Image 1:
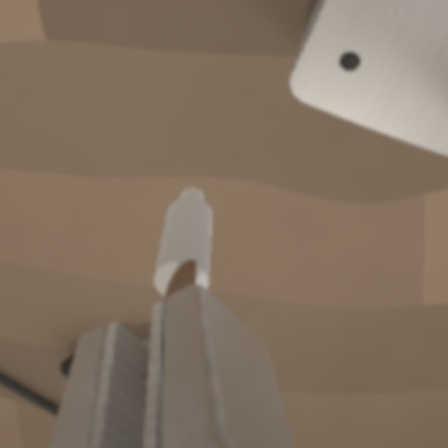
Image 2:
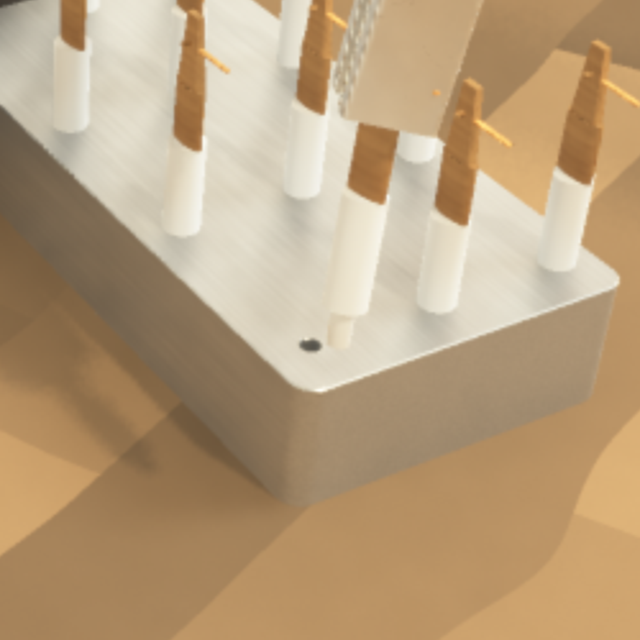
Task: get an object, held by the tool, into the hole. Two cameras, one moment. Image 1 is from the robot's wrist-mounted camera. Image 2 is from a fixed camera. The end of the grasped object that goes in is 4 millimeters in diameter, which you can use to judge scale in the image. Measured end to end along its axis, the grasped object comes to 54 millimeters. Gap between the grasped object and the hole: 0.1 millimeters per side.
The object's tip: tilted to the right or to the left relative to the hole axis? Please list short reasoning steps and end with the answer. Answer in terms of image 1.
Tip at (192, 196)
20 mm back along its center line: (184, 256)
If it were straight, that would be at (157, 259)
The difference has a component of 24.2 px to the right
At about 6.68 px/mm, that's 24.2 / 6.68 = 3.6 mm
Its tail end leans asin(3.6 / 20) = 10° that way, so its tip points to the left
Final answer: Left
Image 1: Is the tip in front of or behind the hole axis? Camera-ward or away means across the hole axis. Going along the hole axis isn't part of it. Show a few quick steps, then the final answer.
Image 1: tip at (192, 196), hole at (349, 61)
Image 2: tip at (337, 344), hole at (310, 345)
Let g be the gap along the axis, d the offset away from image 1's camera, and s the offset to the right in image 1
s ≈ -19.7 mm
In image 1 it looks 27.1 mm out along the axis: 0.35 g + 0.92 d + 0.2 s = 27.1
In image 2 it looks 0.6 mm out along the axis: 0.8 g - 0.41 d + 0.43 s = 0.6
Solving: g = 24.0 mm, d = 24.6 mm
Final answer: Behind
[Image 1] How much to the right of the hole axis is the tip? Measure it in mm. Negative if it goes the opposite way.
-19.7
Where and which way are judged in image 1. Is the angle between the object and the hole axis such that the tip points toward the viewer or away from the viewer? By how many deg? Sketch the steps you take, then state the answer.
If it were straight, the object would be seen about 35° from end-on
It's seen about 29° from end-on
Its tail end leans 35 - 29 = 6° toward the viewer, so its tip points away from the viewer
Final answer: 6° away
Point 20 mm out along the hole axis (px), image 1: (345, 101)
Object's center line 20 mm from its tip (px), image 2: (358, 232)
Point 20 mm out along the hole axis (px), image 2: (321, 255)
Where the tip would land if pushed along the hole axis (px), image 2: (322, 455)
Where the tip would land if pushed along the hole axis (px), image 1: (222, 138)
